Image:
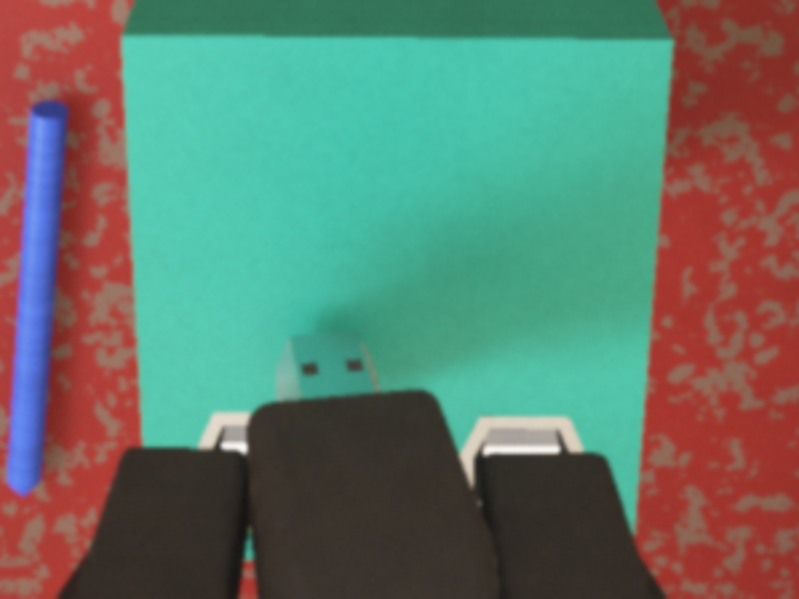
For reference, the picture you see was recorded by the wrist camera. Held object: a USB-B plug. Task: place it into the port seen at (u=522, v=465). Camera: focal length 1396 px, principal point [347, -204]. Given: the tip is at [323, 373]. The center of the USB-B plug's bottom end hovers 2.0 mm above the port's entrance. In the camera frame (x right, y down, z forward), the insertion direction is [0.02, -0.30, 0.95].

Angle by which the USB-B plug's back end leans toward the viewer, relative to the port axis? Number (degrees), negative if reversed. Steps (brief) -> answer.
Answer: If it were straight, the USB-B plug would be seen about 40° from end-on
It's seen about 30° from end-on
Its back end leans 40 - 30 = 10° toward the viewer, so its tip points away from the viewer
Final answer: 10
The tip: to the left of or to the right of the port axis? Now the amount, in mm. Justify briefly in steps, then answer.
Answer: Tip at [323, 373], port at [522, 465]
Gap along the axis ≈ 2.0 mm
Pushed straight in, it lands at [324, 356]
Its miss has a component of 192.3 px to the left
Scale that way ≈ 11.78 px/mm
Offset = 192.3 / 11.78 = 16.3 mm
Final answer: 16.3 mm left
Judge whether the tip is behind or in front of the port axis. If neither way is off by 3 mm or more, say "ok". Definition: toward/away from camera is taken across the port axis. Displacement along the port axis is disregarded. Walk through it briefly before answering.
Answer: Tip at [323, 373], port at [522, 465]
Gap along the axis ≈ 2.0 mm
Pushed straight in, it lands at [324, 356]
Its miss has a component of 115.7 px toward the viewer
Scale that way ≈ 9.68 px/mm
Offset = 115.7 / 9.68 = 12.0 mm
Final answer: In front
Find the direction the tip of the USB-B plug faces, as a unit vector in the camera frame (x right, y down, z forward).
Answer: [-0.14, -0.12, 0.98]
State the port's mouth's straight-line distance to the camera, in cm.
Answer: 13.4 cm
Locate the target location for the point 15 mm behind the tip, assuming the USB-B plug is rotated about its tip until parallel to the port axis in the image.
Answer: [316, 517]
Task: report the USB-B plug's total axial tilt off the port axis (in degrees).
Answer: 14
